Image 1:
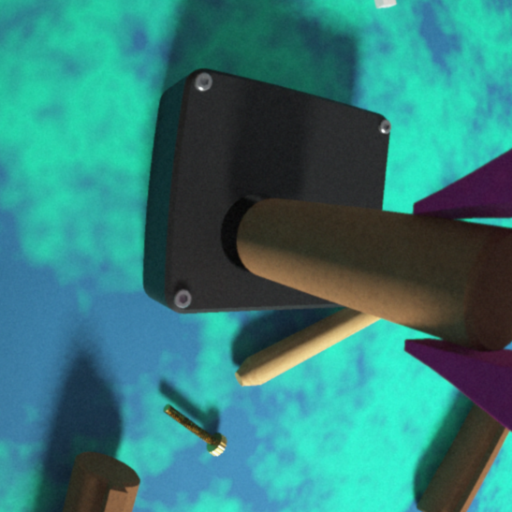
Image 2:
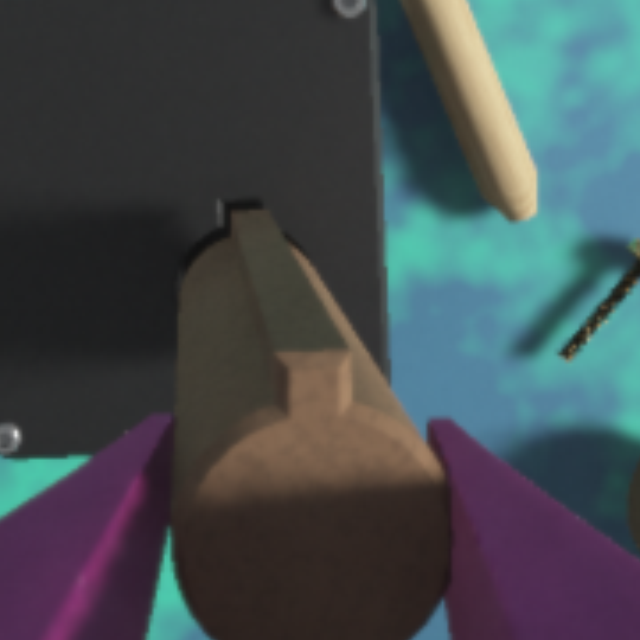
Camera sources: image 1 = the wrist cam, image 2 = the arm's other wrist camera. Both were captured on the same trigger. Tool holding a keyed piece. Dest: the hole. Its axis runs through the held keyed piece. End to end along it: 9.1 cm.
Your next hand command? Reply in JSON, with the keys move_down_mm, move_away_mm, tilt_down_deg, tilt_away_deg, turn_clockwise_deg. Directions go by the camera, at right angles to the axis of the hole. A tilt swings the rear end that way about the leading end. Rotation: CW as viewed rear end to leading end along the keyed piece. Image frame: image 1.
{"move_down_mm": -1.2, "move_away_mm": -0.2, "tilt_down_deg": -3, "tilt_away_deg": -1, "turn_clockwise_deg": -2}
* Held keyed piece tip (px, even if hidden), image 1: (270, 237)
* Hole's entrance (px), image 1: (255, 232)
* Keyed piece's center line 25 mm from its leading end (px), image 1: (313, 247)
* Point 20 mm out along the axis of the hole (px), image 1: (285, 235)
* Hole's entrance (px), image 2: (244, 291)
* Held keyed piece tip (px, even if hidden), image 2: (250, 303)
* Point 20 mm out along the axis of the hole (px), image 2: (244, 320)
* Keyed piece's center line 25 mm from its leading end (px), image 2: (261, 341)
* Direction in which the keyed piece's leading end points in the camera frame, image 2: [-0.05, -0.07, 1.00]
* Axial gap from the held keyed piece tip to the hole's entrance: 10.0 mm
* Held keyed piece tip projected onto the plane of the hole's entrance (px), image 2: (250, 290)
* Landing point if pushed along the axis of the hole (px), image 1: (256, 236)

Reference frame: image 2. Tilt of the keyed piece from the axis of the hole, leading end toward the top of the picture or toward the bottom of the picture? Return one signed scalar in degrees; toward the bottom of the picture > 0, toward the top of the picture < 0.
1.5

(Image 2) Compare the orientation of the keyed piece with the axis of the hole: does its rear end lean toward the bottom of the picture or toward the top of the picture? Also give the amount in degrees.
1.5° up
